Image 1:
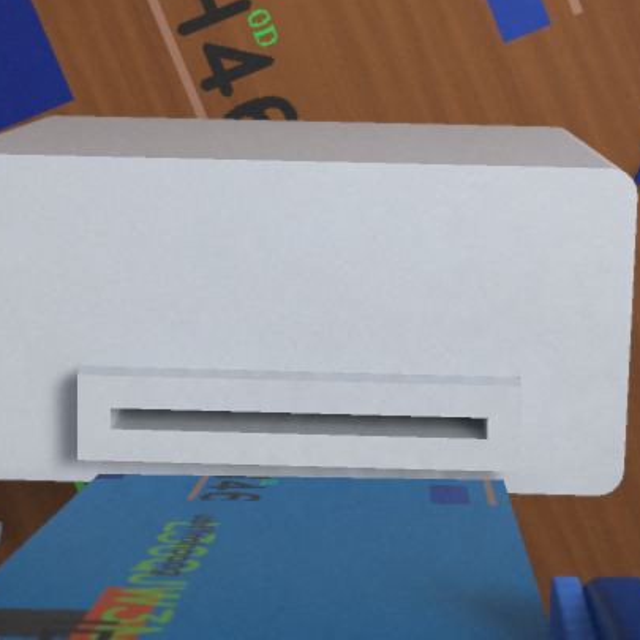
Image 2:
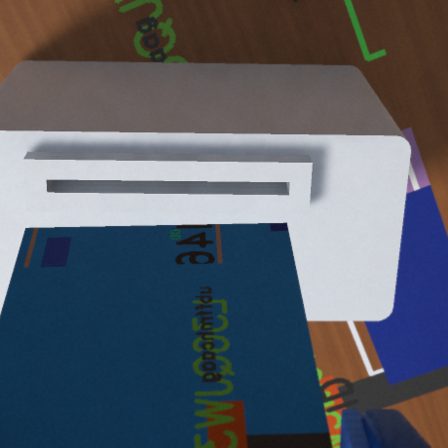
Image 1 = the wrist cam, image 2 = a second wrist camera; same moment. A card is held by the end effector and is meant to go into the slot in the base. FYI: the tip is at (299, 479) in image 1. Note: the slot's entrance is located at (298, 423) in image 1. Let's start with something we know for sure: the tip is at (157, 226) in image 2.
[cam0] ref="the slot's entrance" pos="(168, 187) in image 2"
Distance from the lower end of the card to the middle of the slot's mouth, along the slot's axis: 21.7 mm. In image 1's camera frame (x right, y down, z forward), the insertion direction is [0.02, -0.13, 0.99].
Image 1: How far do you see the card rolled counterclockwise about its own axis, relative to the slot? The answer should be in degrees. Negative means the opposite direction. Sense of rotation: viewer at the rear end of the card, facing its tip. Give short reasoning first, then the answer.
Across its tip, its midline runs from (109, 477) to (493, 482)
Matched to the slot, that would run from (109, 473) to (492, 486)
So it's rolled about 1° counterclockwise
=> 1

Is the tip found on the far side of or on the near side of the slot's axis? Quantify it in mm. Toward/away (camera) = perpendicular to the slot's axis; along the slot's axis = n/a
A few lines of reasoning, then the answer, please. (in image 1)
Image 1: tip at (299, 479), slot at (298, 423)
Image 2: tip at (157, 226), slot at (168, 187)
Let g be the gap along the axis, d the offset away from image 1's camera, and s the offset to the right in image 1
s ≈ 1.6 mm
In image 1 it looks 7.2 mm out along the axis: 0.32 g + 0.95 d - 0.01 s = 7.2
In image 2 it looks 8.3 mm out along the axis: 0.4 g - 0.91 d - 0.06 s = 8.3
Solving: g = 21.7 mm, d = 0.3 mm
=> 0.3 mm to the far side

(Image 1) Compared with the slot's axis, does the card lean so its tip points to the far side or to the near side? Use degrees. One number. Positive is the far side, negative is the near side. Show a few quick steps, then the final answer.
If it were straight, the card would be seen about 21° from end-on
It's seen about 13° from end-on
Its rear end leans 21 - 13 = 8° to the near side, so its tip points to the far side
=> 8
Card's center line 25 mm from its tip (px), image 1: (281, 528)
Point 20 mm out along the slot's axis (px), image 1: (289, 471)
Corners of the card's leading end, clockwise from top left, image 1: (109, 473), (493, 479), (493, 486), (109, 480)
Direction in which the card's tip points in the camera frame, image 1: [0.04, 0.01, 1.00]
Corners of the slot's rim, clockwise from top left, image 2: (46, 179), (289, 182), (289, 195), (47, 192)
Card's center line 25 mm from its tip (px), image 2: (153, 304)
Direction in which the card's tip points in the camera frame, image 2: [-0.04, -0.49, 0.87]
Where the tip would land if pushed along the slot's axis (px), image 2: (162, 185)
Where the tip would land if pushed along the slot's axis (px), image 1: (308, 427)

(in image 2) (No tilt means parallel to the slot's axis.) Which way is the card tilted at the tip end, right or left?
Left
